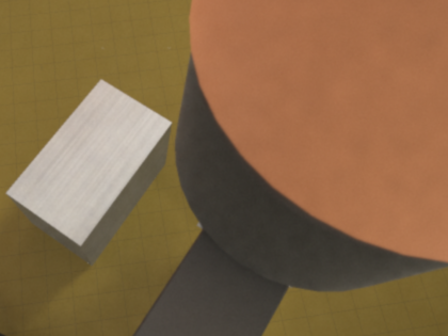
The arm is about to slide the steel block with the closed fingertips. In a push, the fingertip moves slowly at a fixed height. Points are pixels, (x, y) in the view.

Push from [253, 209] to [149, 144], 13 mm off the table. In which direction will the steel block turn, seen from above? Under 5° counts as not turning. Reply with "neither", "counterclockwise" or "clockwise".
counterclockwise
